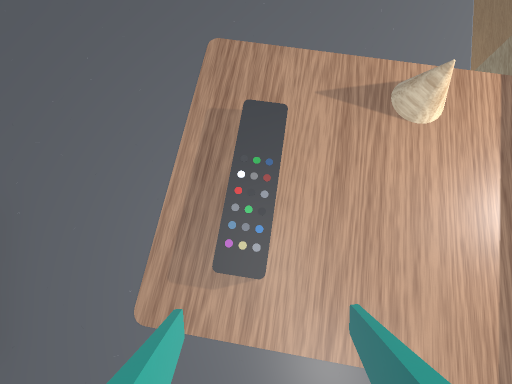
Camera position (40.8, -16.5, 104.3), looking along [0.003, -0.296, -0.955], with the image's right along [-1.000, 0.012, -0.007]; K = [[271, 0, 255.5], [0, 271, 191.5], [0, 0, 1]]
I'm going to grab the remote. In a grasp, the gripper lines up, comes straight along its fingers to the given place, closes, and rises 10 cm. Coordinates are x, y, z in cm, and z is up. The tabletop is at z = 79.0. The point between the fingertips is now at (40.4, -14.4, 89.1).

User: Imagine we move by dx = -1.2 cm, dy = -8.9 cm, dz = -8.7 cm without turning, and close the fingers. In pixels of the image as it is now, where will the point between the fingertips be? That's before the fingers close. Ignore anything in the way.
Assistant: (274, 199)

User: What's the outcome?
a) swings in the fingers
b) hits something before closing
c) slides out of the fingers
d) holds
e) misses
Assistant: b
